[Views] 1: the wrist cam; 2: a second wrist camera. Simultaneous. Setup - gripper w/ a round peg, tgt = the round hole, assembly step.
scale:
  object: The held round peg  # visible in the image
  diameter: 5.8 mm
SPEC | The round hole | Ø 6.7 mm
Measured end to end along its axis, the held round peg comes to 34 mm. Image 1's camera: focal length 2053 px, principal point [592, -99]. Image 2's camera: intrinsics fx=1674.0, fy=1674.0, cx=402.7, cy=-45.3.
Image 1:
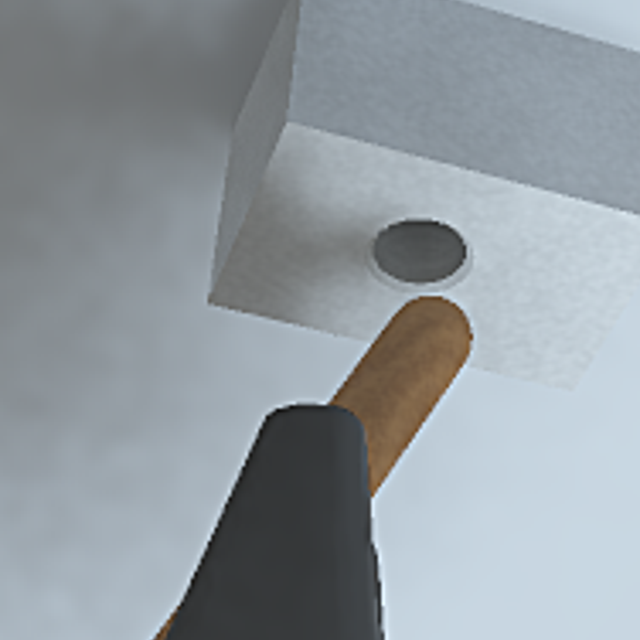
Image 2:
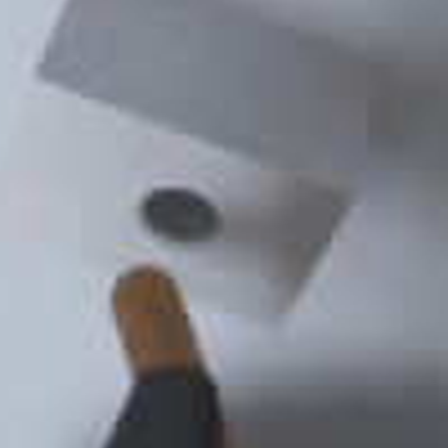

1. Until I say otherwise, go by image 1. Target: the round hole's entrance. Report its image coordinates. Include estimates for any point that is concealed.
[419, 257]
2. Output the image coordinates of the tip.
[449, 310]
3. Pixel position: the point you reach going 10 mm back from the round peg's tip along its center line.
[376, 413]
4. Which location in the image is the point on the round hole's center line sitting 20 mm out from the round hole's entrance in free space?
[410, 491]
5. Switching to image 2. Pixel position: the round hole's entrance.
[178, 219]
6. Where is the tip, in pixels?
[137, 275]
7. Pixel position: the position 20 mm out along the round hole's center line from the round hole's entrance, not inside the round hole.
[121, 407]
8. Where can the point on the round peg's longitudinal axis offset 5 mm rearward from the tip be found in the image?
[151, 319]
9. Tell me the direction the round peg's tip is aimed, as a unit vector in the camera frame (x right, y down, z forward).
[-0.36, -0.59, 0.73]
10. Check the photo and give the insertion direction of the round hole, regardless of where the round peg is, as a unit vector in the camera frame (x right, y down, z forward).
[0.11, -0.59, 0.80]
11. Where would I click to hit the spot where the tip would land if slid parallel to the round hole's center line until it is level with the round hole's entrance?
[153, 224]
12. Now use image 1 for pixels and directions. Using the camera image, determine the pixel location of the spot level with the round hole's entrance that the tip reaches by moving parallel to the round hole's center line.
[451, 247]
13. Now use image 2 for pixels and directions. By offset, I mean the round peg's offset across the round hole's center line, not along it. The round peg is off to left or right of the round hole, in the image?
Left
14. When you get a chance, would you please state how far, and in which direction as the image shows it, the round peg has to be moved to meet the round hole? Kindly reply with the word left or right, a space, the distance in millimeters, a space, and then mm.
right 2 mm
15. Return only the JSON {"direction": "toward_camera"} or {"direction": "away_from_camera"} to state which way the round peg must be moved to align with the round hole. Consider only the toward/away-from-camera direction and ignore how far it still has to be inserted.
{"direction": "toward_camera"}
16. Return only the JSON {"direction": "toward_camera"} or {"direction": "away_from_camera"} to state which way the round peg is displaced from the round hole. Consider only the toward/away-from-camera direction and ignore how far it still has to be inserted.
{"direction": "away_from_camera"}
